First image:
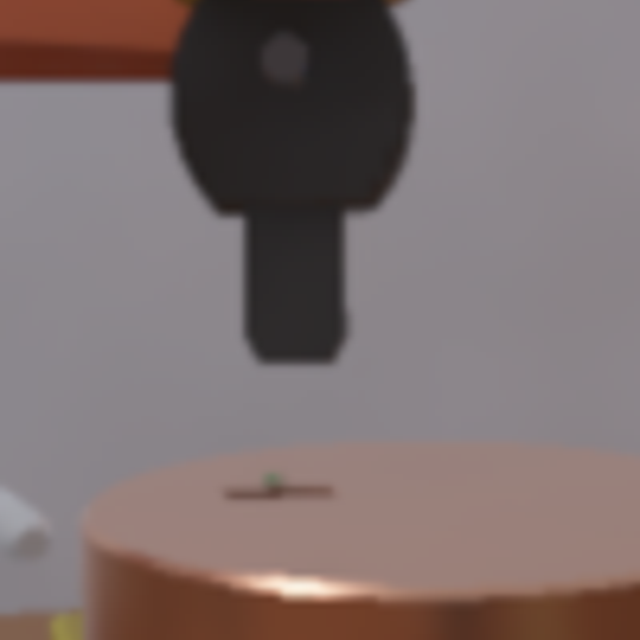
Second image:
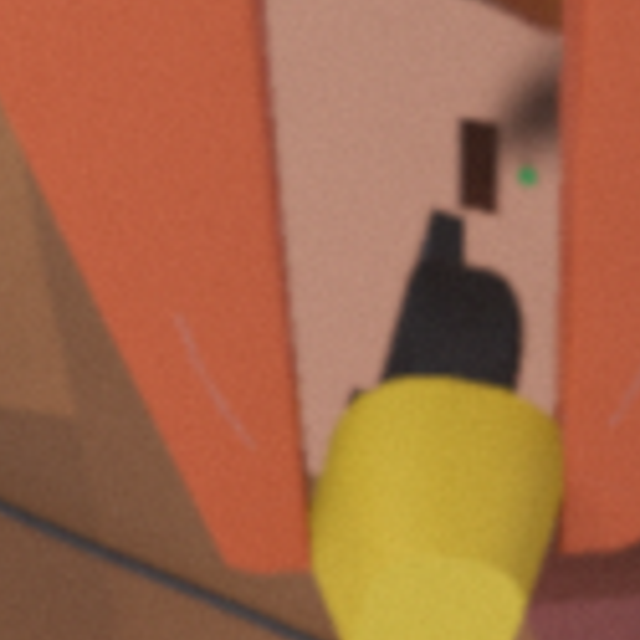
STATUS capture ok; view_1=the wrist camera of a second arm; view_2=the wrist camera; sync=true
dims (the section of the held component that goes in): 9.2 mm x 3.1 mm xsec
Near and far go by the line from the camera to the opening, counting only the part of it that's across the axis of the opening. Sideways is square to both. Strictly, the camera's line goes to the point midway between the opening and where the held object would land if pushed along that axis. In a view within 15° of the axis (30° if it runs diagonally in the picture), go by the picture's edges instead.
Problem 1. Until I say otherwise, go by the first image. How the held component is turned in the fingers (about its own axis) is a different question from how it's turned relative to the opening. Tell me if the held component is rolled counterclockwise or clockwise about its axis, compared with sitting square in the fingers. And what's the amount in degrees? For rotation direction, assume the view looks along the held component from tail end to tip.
clockwise, 15°
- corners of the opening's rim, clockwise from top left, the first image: (223, 490), (331, 485), (339, 494), (229, 499)
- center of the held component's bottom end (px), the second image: (434, 241)

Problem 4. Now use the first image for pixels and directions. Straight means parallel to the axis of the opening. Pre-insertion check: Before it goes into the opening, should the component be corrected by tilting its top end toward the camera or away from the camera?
Its top end should be tilted 18° toward the camera.

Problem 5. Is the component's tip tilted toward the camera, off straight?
Yes.
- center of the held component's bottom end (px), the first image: (295, 362)
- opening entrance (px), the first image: (281, 492)

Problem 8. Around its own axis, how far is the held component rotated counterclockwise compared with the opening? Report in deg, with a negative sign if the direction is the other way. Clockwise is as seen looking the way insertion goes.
-15
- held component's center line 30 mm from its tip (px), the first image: (292, 43)

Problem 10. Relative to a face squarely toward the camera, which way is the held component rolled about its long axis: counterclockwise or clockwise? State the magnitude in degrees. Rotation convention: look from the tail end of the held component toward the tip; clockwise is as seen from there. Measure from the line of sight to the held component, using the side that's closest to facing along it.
Unclear from this view: probably between 13° clockwise and 17° counterclockwise. A closer look or another angle would help.
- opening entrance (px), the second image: (477, 168)
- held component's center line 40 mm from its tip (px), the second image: (435, 547)
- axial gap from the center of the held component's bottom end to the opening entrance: 12.0 mm
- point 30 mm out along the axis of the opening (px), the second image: (369, 337)
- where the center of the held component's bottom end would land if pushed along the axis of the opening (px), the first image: (296, 492)
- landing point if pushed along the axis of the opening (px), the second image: (474, 180)
